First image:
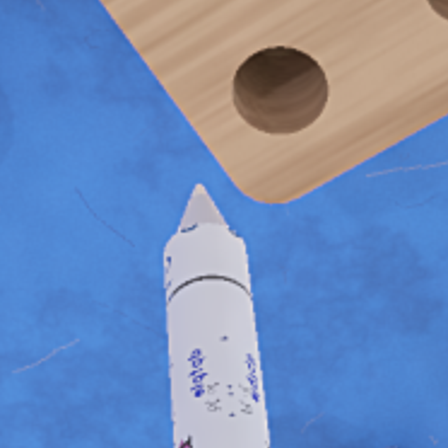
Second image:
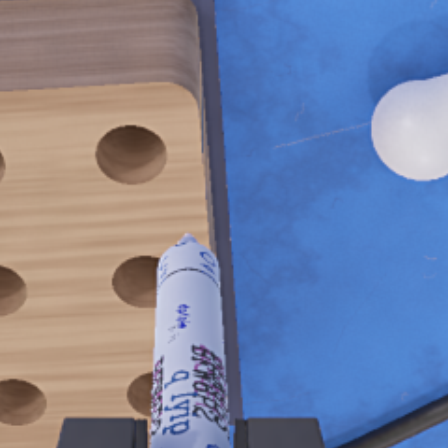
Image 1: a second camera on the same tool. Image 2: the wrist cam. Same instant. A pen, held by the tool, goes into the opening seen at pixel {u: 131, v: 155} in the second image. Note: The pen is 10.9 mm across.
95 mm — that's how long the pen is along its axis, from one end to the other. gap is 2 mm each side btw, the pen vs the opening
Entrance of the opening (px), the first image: (280, 91)
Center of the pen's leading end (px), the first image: (198, 187)
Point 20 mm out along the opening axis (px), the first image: (280, 152)
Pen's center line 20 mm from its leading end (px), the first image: (208, 289)
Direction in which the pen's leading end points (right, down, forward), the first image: [-0.08, -0.55, 0.83]
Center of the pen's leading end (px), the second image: (188, 235)
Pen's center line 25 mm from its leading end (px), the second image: (188, 302)
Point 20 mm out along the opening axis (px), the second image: (126, 215)
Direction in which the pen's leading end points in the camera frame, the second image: [-0.01, -0.23, 0.97]
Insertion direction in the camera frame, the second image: [0.00, -0.44, 0.90]
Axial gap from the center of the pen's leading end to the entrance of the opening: 23.2 mm
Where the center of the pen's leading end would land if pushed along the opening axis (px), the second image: (188, 163)
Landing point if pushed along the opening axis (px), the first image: (205, 113)

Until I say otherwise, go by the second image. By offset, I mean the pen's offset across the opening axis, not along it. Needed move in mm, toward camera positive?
1.6 mm

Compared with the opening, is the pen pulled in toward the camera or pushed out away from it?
Pushed out

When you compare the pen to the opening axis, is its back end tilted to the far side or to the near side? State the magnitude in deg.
13° to the near side

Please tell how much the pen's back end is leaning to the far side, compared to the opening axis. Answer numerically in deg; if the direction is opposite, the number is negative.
-13

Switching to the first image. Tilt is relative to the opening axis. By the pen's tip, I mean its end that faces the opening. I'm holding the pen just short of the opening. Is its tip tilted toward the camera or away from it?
Toward the camera.

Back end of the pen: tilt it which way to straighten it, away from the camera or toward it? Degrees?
Toward the camera, 11°
